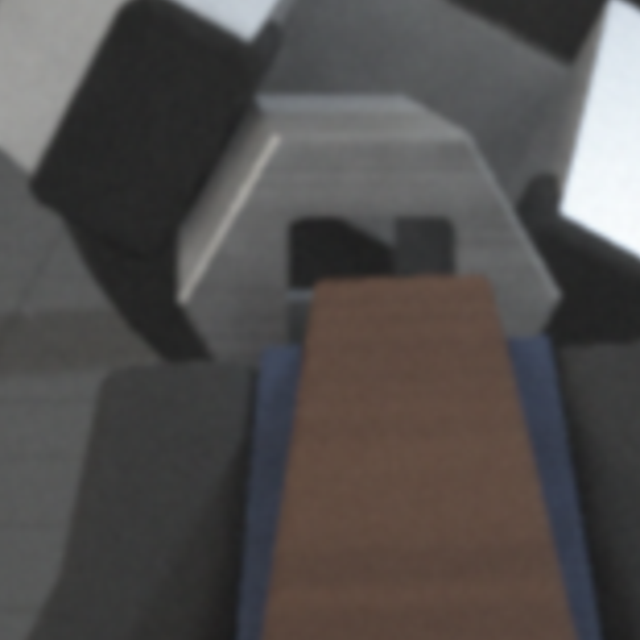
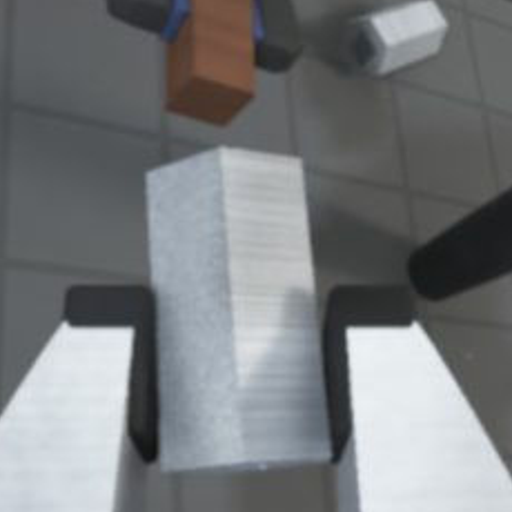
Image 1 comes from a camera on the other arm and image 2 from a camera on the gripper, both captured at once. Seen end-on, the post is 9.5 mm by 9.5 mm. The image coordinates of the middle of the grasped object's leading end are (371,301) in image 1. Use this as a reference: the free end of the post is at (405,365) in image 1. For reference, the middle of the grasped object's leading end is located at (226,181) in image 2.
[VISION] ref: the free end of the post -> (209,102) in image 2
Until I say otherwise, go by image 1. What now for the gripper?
Swing the grasped object's back end 5.3° right and 3.8° toward the top of the picture, pivoting on its leading end. Twist it 2.8° clockwise, as seen from its back end. Move the grasped object 1.9 mm right and 0.8 mm toward the bottom of the picture. Then push it straight on.
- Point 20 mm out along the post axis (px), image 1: (402,285)
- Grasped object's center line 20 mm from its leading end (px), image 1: (346,255)
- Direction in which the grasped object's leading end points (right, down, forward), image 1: [0.12, -0.01, -0.99]
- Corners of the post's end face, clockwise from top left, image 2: (194,74), (257,94), (223,127), (163,110)
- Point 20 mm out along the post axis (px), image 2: (211,236)
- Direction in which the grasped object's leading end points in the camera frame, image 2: [-0.08, -0.97, 0.25]
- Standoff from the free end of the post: 12.0 mm
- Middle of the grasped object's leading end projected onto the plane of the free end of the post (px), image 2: (224,103)
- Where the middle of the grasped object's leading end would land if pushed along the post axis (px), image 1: (370,350)
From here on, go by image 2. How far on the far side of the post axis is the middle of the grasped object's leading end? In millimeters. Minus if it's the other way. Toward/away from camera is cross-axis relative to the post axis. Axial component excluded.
0.1
